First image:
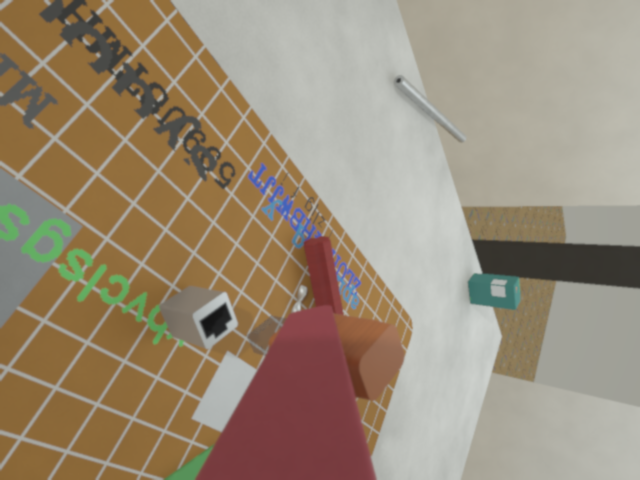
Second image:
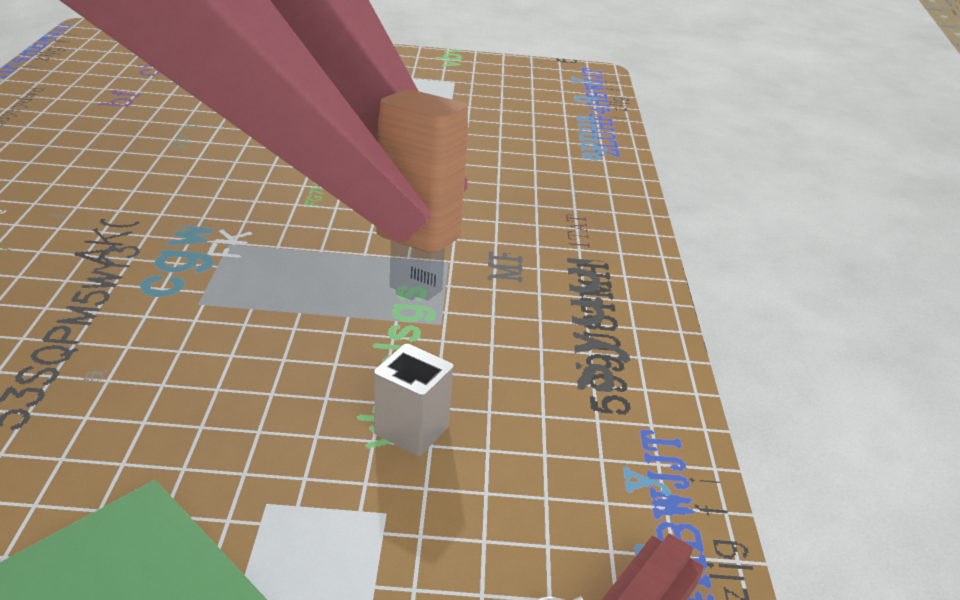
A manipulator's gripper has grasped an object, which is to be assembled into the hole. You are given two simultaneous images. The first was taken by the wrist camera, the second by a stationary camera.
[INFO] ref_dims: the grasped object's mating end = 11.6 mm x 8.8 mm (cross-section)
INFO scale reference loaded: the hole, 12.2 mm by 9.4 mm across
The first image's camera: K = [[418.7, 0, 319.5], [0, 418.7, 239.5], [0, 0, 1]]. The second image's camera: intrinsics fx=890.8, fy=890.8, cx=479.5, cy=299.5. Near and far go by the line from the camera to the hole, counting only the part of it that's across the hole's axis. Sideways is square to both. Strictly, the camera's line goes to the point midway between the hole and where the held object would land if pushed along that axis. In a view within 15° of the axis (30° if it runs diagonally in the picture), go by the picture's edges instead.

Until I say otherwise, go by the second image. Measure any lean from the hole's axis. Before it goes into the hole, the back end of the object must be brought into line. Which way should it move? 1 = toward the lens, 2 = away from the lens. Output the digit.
1
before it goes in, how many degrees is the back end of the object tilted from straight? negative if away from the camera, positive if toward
-5°
